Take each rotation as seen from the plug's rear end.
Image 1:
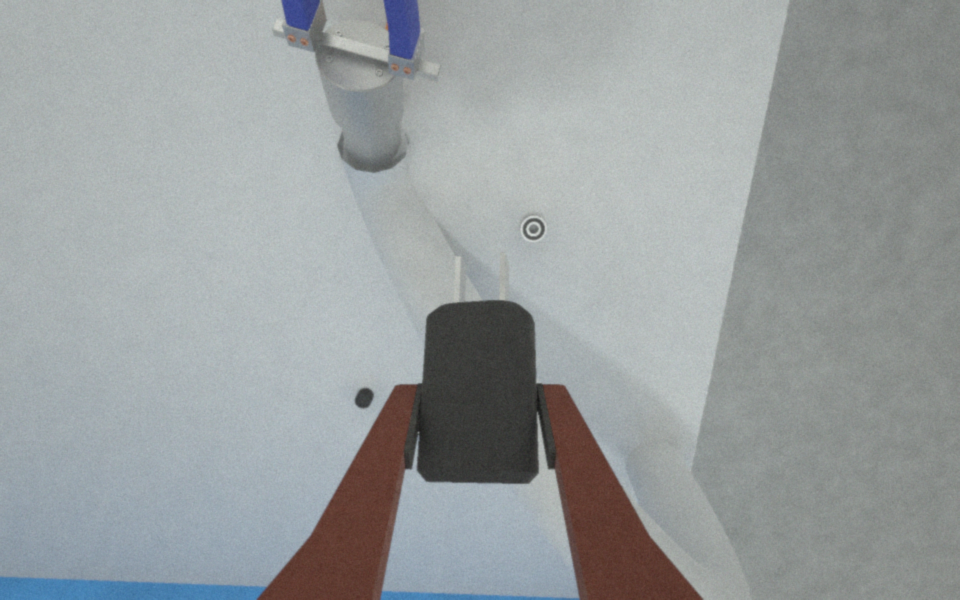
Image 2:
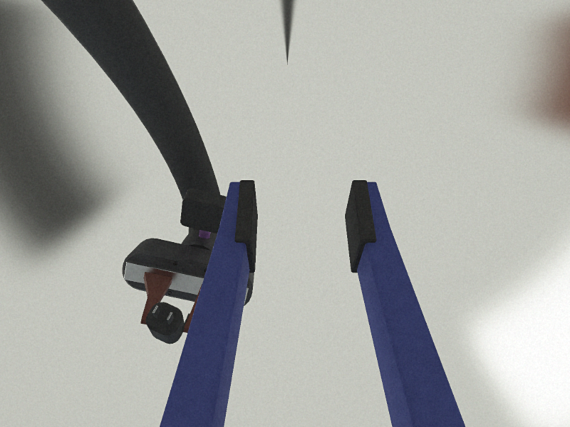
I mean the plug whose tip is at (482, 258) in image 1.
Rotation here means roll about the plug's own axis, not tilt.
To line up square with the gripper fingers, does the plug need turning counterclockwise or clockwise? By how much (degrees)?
13° clockwise

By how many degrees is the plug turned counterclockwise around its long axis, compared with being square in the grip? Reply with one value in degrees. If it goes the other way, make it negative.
13

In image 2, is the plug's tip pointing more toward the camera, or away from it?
toward
